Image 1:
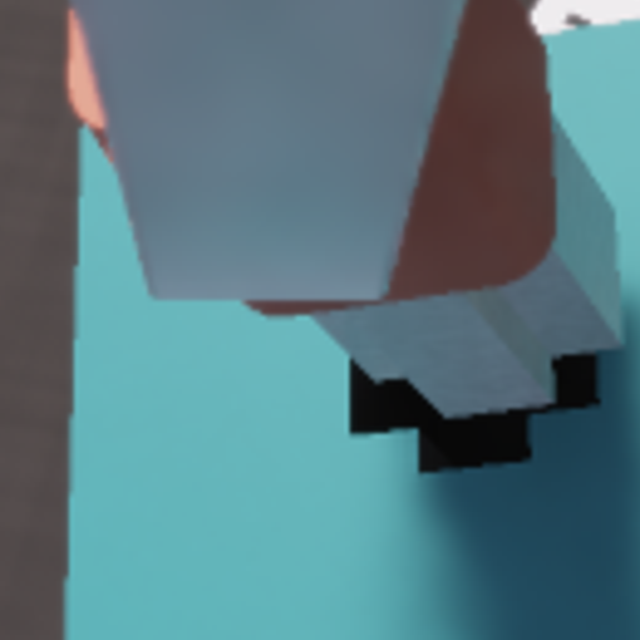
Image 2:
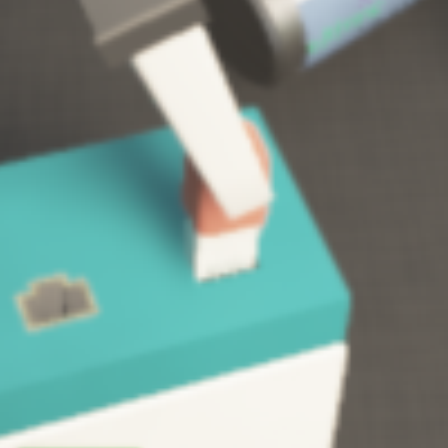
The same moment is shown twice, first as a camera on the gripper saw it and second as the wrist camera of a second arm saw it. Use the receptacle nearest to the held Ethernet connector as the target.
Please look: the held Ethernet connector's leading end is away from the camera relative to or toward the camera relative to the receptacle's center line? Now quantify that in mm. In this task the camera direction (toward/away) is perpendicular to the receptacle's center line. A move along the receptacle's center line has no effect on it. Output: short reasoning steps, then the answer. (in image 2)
Image 2: tip at (218, 260), receptacle at (225, 261)
Image 1: tip at (496, 298), receptacle at (471, 352)
Let g be the gap along the axis, d the offset away from image 2's camera, and s the offset to the right in image 2
s ≈ -1.3 mm
In image 2 it looks 0.0 mm out along the axis: 0.62 g + 0.78 d = 0.0
In image 1 it looks 1.2 mm out along the axis: 0.43 g - 0.5 d + 0.76 s = 1.2
Solving: g = 2.6 mm, d = -2.1 mm
Answer: Toward, 2.1 mm
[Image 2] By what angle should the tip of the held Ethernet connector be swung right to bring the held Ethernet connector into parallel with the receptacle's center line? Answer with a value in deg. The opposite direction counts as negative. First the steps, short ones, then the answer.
Tip at (218, 260)
10 mm back along its center line: (221, 227)
If it were straight, that would be at (220, 228)
The difference has a component of 1.0 px right
At about 5.3 px/mm, that's 1.0 / 5.3 = 0.2 mm
Its tail end leans asin(0.2 / 10) = 1° that way, so its tip points left
Answer: 1
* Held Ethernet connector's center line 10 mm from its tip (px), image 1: (430, 215)
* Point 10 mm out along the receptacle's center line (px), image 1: (408, 274)
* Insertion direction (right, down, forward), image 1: [0.34, 0.46, 0.82]
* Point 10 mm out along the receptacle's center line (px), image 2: (227, 228)
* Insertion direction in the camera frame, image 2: [-0.12, 0.55, 0.82]
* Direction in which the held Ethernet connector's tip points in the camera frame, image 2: [-0.14, 0.56, 0.82]
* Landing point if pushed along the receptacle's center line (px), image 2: (218, 269)
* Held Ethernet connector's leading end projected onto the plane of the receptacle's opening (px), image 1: (511, 318)
